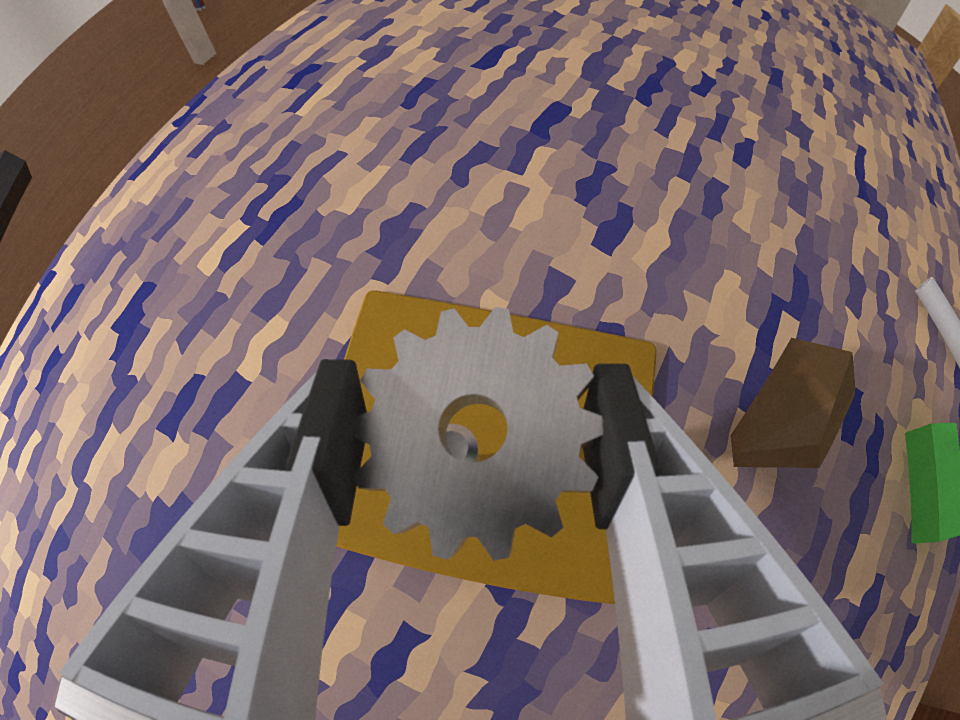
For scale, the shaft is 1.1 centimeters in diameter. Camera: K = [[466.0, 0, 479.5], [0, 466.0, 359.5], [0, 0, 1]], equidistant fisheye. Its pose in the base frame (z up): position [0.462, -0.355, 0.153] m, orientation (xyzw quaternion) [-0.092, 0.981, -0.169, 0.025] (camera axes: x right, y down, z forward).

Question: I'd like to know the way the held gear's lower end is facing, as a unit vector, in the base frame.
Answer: [-0.09, -0.03, -1.00]
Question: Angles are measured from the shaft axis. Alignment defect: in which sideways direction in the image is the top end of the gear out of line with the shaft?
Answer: Left
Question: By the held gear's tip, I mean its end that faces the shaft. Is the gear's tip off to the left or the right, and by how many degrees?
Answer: The right, 5.5°
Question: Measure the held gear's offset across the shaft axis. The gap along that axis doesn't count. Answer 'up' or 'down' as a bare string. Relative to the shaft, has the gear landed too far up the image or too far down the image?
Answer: up
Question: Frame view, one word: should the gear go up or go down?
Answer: down
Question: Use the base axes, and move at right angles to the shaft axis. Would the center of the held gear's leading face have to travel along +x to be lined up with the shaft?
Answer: yes
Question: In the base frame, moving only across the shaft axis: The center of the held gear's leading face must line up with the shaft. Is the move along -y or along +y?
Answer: +y
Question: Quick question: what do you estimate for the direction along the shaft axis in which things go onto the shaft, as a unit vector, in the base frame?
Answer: [0.00, 0.00, -1.00]
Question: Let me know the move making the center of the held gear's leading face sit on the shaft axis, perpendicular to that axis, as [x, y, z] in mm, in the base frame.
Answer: [5.4, 2.2, 0.0]
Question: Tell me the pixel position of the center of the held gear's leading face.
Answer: (477, 435)
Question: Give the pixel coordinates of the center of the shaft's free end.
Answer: (451, 447)
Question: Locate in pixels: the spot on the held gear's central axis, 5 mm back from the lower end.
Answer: (474, 430)
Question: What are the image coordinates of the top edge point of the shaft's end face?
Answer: (451, 431)
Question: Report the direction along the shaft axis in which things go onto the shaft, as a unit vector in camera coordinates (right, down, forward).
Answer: [0.02, 0.34, 0.94]
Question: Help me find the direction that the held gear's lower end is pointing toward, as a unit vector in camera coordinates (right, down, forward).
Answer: [0.11, 0.32, 0.94]
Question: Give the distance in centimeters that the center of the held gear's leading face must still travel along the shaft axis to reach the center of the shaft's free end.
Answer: Hard to tell from nearly end-on: about 0.20 to 1.30 cm. A look from the side would settle it.
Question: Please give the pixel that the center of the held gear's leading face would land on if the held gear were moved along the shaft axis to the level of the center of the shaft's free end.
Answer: (478, 442)
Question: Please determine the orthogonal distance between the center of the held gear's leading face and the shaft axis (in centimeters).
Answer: 0.58
